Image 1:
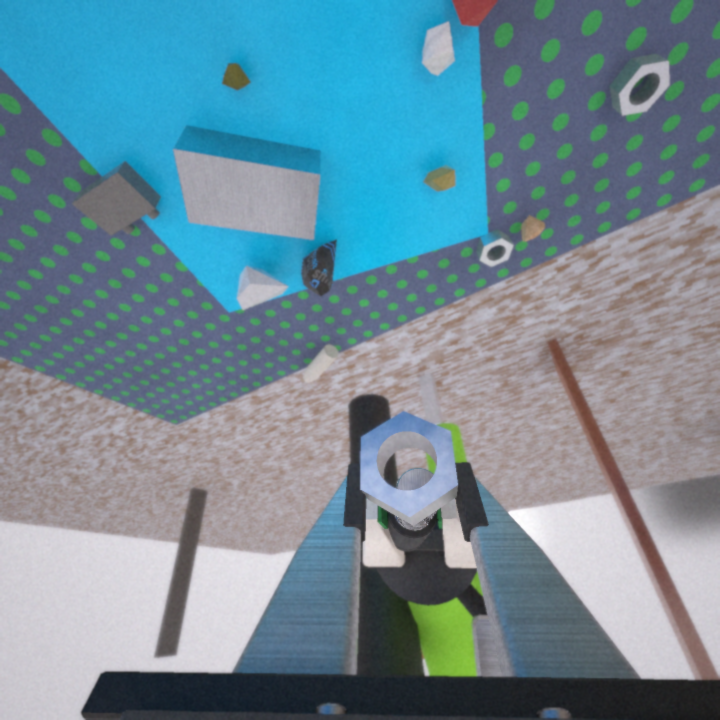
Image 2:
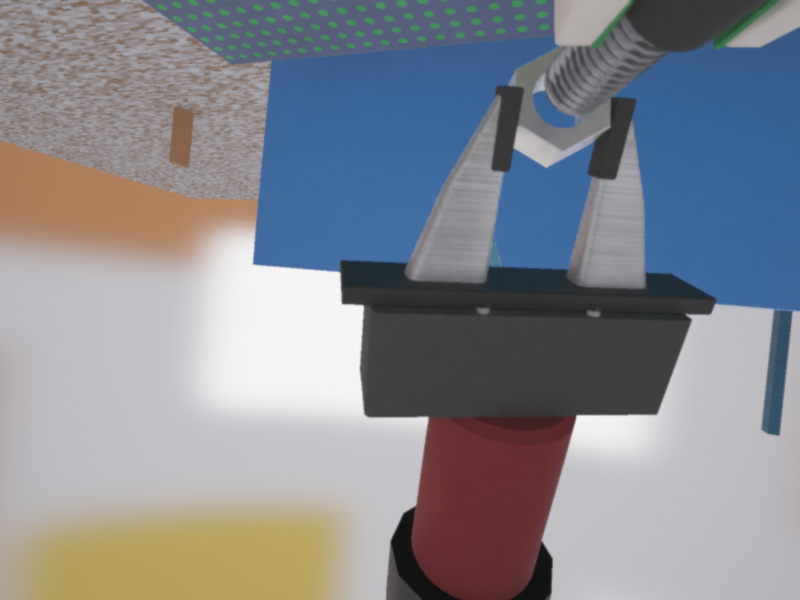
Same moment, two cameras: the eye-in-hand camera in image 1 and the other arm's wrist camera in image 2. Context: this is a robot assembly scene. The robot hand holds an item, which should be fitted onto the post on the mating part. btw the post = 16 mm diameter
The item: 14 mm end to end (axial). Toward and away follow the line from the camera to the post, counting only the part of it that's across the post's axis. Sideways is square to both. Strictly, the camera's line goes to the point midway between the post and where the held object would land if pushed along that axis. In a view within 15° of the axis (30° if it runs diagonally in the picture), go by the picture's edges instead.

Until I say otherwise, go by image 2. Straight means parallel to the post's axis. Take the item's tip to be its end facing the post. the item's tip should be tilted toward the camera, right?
no
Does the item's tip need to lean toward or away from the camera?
It needs to lean away from the camera.
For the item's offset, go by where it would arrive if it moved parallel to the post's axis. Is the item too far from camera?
Yes
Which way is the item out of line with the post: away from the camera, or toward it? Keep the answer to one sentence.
It is out of line away from the camera.
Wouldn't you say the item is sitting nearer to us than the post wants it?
No
